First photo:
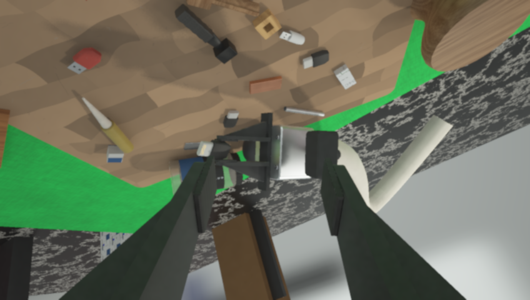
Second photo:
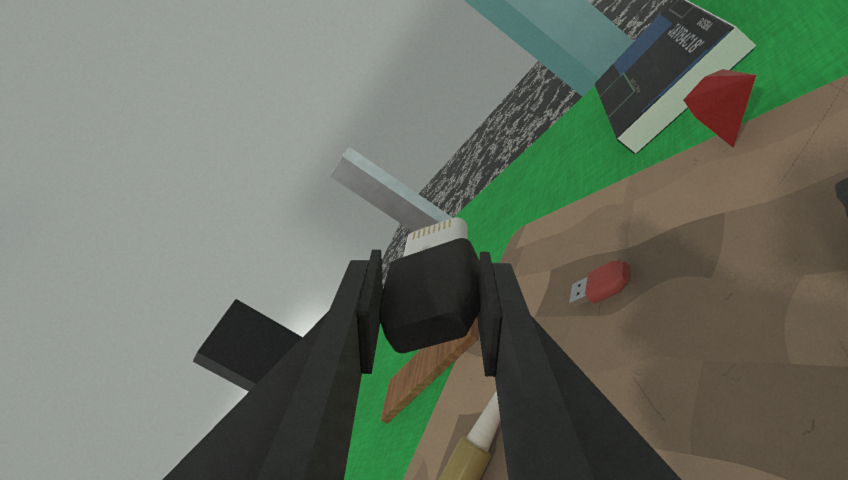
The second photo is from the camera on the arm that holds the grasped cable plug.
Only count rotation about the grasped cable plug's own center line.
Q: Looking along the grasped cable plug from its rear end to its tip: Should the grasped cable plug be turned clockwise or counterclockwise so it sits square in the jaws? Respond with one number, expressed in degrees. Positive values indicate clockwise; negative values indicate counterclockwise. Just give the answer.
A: 26
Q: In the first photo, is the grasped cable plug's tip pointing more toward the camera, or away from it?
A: toward
